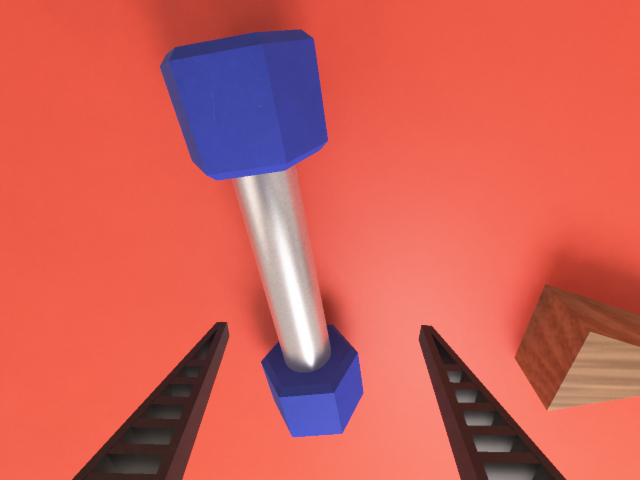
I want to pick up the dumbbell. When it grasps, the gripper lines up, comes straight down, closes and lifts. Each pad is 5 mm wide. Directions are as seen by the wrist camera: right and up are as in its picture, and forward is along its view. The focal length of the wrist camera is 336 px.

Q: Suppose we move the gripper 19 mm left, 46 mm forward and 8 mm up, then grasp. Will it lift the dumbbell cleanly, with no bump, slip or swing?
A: No

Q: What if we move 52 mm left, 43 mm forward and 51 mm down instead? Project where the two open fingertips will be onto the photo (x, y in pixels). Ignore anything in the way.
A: (130, 424) and (261, 427)
